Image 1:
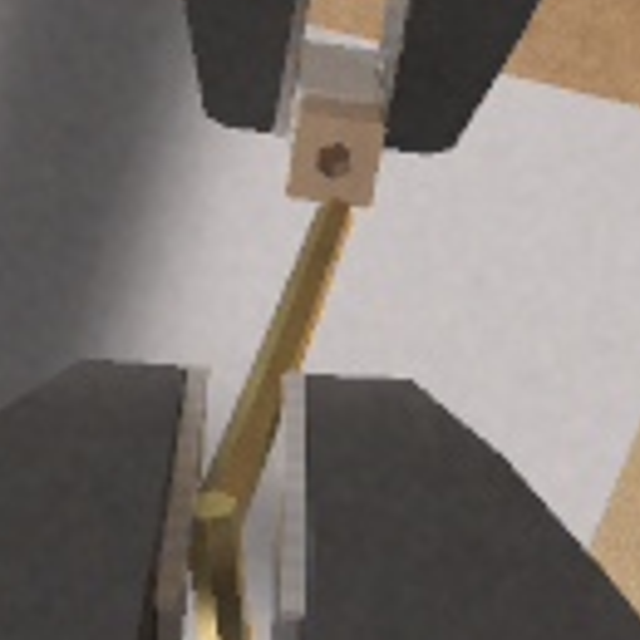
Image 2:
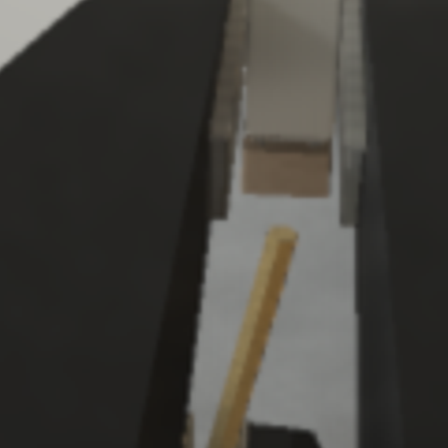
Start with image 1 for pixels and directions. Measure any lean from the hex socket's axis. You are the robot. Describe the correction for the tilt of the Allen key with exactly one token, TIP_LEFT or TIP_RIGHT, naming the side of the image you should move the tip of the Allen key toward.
TIP_LEFT
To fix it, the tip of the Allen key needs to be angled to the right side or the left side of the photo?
It needs to be angled to the left side.
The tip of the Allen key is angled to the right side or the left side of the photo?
It is angled to the right side.
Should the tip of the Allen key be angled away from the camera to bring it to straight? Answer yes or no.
no
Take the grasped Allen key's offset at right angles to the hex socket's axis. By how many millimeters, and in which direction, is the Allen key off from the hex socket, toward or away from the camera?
1 mm away from the camera
